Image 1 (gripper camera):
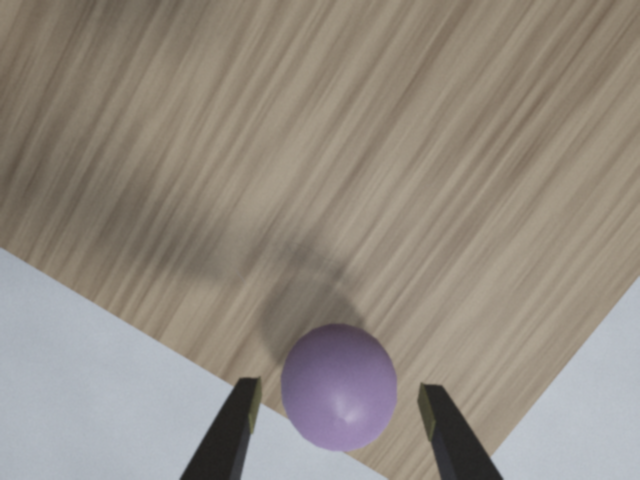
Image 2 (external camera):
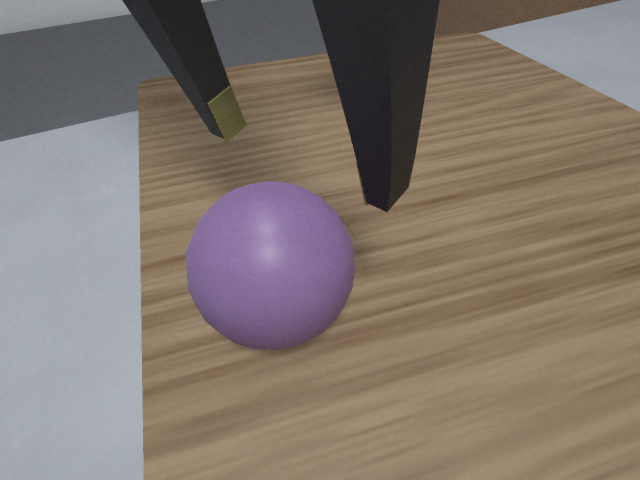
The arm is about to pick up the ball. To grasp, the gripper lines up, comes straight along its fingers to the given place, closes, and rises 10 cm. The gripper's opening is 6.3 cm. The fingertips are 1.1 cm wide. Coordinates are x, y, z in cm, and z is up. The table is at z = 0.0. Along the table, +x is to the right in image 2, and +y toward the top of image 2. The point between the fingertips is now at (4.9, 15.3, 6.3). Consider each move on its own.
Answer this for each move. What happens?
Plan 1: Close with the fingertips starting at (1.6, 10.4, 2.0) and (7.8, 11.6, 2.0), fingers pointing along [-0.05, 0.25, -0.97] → A finger catches its edge, and pushes it aside.
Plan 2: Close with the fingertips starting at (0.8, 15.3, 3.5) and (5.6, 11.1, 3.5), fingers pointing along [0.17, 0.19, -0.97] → It's held firmly, and lifts cleanly.
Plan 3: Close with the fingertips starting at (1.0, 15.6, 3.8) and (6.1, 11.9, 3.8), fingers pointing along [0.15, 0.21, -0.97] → It's held firmly, and lifts cleanly.
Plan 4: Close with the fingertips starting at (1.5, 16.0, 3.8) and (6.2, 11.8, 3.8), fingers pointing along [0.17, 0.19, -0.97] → It's held firmly, and lifts cleanly.
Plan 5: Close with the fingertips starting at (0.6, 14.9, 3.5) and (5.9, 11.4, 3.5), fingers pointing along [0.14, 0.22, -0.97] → It's held firmly, and lifts cleanly.
